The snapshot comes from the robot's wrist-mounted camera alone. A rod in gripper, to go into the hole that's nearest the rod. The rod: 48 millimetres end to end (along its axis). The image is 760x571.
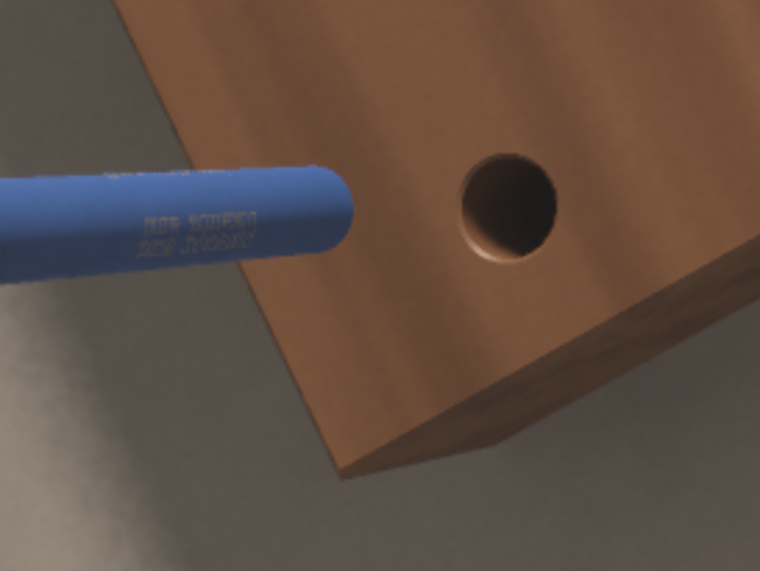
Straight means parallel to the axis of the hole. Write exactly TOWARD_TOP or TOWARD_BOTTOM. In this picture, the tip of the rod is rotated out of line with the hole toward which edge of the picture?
TOWARD_TOP
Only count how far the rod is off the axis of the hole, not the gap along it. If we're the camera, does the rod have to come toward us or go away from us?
toward us
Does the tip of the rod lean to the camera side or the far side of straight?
It leans to the camera side, by 3°.
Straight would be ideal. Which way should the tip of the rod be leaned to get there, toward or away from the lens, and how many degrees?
Away from the lens, 3°
